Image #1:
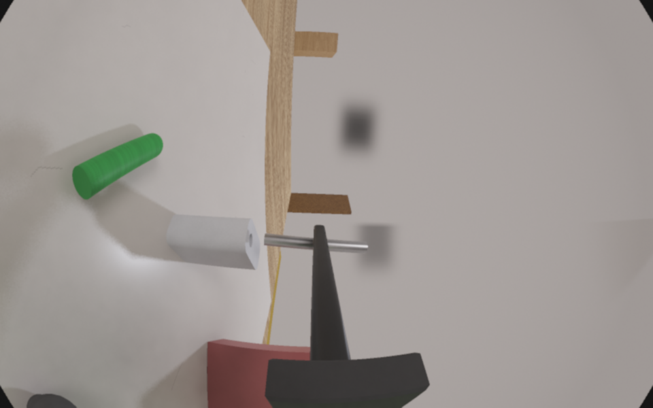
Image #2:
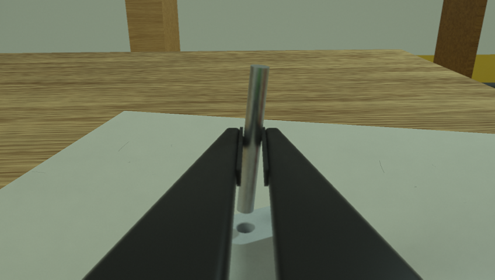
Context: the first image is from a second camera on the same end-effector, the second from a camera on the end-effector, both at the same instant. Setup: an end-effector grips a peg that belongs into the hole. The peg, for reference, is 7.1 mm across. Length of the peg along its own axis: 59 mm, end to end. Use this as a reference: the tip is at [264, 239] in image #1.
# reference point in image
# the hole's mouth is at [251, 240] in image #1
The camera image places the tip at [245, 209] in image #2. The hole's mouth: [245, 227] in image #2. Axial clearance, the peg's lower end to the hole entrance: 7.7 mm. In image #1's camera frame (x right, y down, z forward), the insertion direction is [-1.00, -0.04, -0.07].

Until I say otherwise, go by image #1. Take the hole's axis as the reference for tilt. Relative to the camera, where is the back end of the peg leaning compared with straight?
Away from the camera
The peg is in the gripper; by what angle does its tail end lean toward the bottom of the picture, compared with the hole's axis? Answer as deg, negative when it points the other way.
3
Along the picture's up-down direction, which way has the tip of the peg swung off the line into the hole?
Upward
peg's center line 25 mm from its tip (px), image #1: [308, 243]
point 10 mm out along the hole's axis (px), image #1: [268, 241]
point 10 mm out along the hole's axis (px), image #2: [245, 206]
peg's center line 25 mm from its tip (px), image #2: [250, 153]
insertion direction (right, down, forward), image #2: [0.00, 0.93, 0.37]
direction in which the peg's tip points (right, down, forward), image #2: [-0.10, 0.94, 0.34]
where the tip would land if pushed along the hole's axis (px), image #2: [245, 225]
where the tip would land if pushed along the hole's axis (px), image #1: [251, 238]
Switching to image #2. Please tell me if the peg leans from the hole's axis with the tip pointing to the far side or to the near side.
near side
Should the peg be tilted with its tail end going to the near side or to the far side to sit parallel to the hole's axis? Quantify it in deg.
2° to the near side
